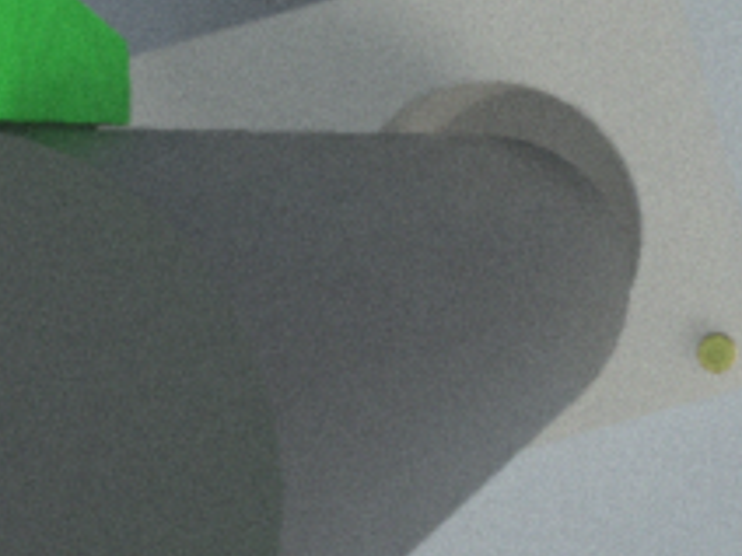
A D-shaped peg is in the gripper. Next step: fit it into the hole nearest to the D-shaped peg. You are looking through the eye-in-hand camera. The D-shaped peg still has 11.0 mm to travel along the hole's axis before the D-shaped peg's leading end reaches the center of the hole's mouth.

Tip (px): (482, 283)
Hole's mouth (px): (486, 232)
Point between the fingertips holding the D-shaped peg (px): (99, 431)
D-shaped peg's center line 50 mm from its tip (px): (373, 325)
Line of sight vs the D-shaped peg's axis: 13.2°
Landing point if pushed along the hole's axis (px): (500, 276)
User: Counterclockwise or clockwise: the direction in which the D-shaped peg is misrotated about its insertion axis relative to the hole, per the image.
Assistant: clockwise
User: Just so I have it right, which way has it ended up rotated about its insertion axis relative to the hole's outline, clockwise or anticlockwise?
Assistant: Clockwise
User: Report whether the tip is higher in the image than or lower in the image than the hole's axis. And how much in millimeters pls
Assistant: Lower, 6 mm
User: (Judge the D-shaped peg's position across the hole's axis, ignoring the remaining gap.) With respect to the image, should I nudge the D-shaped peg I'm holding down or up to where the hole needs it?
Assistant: up
